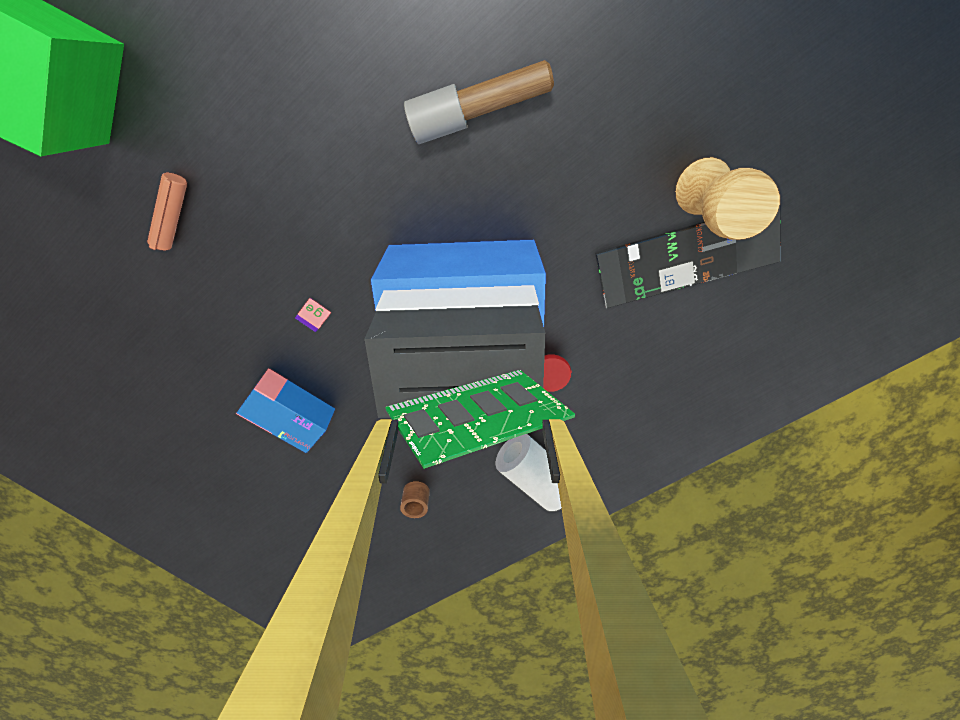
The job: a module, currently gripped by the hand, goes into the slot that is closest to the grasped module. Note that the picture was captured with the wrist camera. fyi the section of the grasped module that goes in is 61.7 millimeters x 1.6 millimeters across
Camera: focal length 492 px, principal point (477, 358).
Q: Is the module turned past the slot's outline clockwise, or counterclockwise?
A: clockwise
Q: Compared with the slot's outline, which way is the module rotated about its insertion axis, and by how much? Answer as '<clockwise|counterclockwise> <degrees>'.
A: clockwise 2
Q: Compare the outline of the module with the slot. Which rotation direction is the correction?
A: Counterclockwise
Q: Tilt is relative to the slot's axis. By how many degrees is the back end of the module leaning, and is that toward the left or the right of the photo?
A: 28°, toward the right.
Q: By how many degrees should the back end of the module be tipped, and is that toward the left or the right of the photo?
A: 28°, toward the left.
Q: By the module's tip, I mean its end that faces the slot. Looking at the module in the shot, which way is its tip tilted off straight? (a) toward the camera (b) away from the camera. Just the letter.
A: b
